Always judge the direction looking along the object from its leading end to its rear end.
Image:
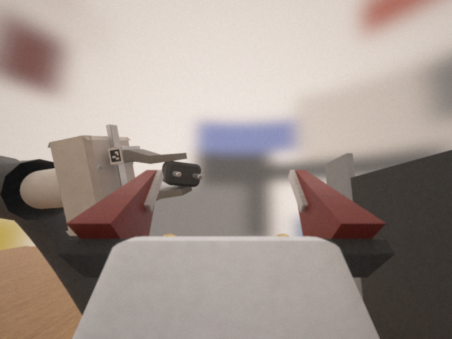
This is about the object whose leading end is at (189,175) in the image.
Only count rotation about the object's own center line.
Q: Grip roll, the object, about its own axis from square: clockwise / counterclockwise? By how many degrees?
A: 16.1 degrees clockwise

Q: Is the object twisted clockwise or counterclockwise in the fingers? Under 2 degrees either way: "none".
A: clockwise
